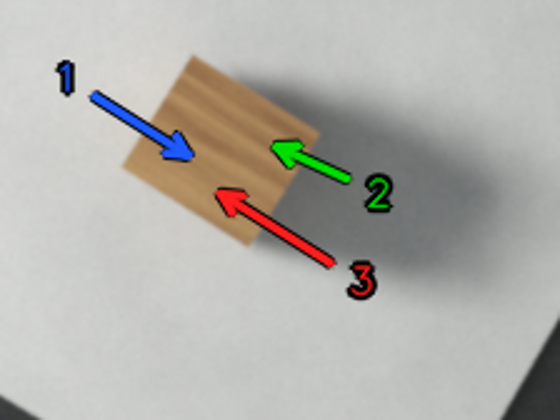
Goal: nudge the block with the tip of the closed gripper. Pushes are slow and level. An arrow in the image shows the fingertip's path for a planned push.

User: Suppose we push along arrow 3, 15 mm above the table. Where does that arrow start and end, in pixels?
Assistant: From (330, 262) to (220, 193)

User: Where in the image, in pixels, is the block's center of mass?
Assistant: (221, 153)

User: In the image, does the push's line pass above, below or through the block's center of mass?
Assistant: Below it

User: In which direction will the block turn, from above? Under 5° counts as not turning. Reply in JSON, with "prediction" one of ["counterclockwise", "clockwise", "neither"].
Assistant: {"prediction": "clockwise"}
